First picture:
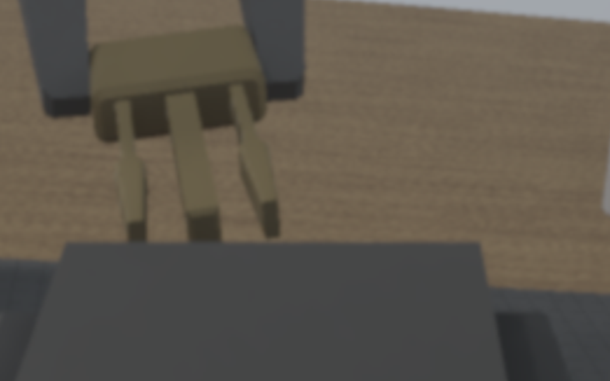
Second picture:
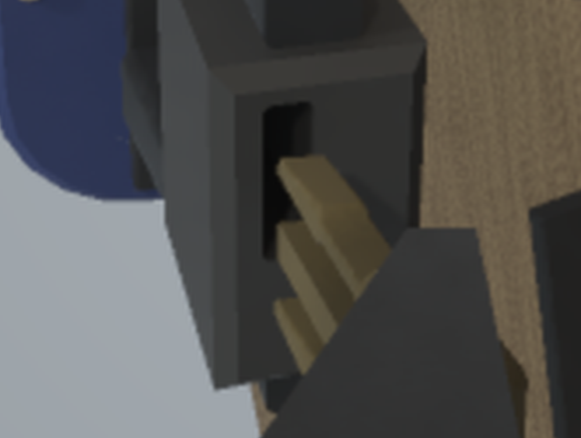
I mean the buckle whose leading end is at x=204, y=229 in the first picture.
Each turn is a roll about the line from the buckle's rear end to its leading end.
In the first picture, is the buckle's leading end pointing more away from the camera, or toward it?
Toward

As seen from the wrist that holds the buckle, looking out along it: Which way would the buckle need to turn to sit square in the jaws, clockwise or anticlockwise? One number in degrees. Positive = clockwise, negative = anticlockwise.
-4

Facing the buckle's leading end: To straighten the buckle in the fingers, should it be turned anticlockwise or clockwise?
Clockwise

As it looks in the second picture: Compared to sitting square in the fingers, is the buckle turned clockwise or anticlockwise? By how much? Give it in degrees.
Clockwise, 4°

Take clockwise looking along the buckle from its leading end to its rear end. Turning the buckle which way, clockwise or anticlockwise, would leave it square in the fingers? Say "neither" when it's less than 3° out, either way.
Clockwise
